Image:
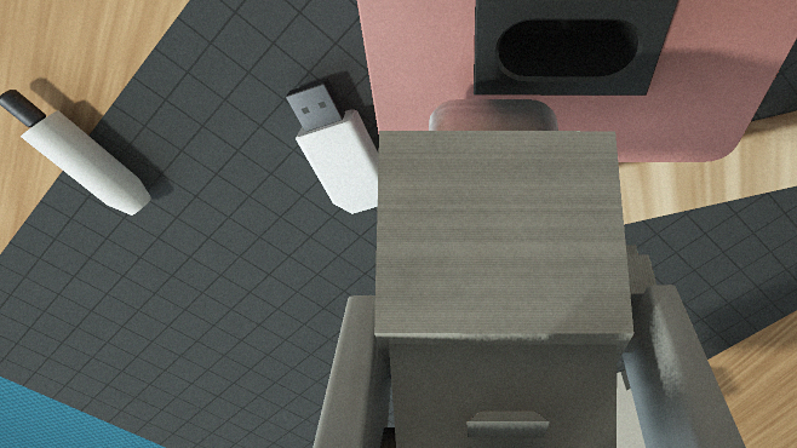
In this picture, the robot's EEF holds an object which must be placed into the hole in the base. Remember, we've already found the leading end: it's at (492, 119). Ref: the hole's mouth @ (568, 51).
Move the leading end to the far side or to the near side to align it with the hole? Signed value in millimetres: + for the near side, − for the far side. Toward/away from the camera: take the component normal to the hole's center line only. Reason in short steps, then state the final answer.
Leading end at (492, 119), hole at (568, 51)
Gap along the axis ≈ 7.0 mm
Pushed straight in, it lands at (491, 98)
Its miss has a component of 33.3 px to the far side
Scale that way ≈ 3.61 px/mm
Offset = 33.3 / 3.61 = 9.2 mm
So: +9.2

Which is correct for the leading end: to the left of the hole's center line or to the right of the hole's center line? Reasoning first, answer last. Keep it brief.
Leading end at (492, 119), hole at (568, 51)
Gap along the axis ≈ 7.0 mm
Pushed straight in, it lands at (491, 98)
Its miss has a component of 83.2 px left
Scale that way ≈ 4.62 px/mm
Offset = 83.2 / 4.62 = 18.0 mm
So: Left

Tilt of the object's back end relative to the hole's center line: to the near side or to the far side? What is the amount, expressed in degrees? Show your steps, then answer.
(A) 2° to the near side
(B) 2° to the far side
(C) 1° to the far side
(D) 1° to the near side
If it were straight, the object would be seen about 43° from end-on
It's seen about 45° from end-on
Its back end leans 45 - 43 = 2° to the far side, so its leading end points to the near side
So: B

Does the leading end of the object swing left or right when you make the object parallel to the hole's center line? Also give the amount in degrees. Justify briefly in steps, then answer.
Leading end at (492, 119)
50 mm back along its center line: (500, 353)
If it were straight, that would be at (508, 349)
The difference has a component of 9.1 px left
At about 6.67 px/mm, that's 9.1 / 6.67 = 1.4 mm
Its back end leans asin(1.4 / 50) = 2° that way, so its leading end points right
So: 2° left

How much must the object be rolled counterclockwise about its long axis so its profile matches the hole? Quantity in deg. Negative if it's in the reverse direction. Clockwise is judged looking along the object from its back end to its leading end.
-1

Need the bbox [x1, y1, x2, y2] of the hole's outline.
[499, 21, 639, 78]

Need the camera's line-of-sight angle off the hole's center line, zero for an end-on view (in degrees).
37

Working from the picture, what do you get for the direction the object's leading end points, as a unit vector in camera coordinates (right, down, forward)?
[0.00, -0.73, 0.68]
